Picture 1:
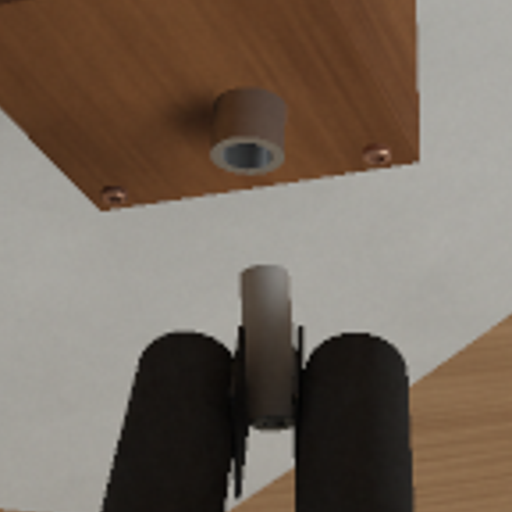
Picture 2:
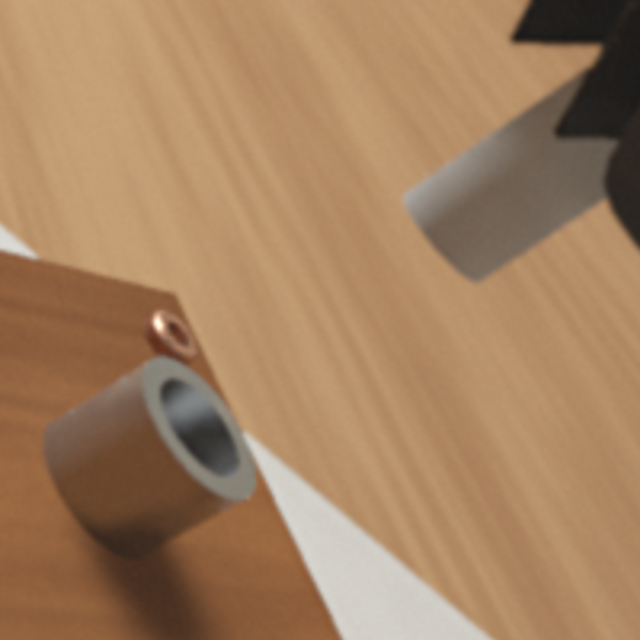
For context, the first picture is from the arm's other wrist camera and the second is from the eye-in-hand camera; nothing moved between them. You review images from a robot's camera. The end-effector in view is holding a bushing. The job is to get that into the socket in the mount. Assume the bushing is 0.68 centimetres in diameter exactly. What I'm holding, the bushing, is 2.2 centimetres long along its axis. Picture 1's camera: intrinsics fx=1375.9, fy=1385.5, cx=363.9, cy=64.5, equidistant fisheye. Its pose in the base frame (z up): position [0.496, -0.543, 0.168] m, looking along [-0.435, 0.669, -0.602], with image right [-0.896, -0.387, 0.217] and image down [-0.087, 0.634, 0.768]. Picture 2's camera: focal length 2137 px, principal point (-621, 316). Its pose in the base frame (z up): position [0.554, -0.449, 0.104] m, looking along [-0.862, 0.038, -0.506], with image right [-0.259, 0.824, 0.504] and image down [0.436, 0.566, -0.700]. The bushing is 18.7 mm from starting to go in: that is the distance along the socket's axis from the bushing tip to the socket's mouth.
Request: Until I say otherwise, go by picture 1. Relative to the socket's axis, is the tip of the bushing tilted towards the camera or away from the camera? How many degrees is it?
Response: towards, 2°
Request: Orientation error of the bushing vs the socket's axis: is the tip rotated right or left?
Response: left
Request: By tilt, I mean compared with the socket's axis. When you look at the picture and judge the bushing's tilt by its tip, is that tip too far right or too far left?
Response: The tip is too far left.
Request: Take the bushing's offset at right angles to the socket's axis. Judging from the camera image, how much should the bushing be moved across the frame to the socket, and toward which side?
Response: 3.1 mm toward the left
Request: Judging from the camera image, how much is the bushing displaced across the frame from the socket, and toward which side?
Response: 3.1 mm toward the right
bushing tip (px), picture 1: (264, 274)
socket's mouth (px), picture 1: (247, 156)
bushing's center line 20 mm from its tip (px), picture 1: (273, 412)
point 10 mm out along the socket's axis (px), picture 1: (244, 217)
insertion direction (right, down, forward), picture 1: [0.00, -0.83, 0.56]
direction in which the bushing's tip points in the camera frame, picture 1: [-0.09, -0.85, 0.53]
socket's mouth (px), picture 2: (199, 427)
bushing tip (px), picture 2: (441, 238)
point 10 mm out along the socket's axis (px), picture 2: (330, 349)
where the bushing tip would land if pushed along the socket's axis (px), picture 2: (192, 391)
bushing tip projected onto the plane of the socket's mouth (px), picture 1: (268, 157)
